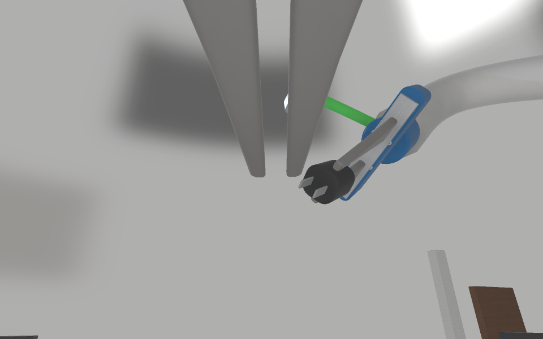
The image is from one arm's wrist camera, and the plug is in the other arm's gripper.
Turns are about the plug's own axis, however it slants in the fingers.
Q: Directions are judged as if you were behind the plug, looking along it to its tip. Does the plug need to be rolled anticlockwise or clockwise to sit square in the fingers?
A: anticlockwise
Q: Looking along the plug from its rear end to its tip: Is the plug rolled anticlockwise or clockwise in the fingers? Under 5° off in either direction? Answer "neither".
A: clockwise
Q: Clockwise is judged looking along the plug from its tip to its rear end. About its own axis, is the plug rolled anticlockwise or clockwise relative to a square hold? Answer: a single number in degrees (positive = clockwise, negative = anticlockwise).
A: -9
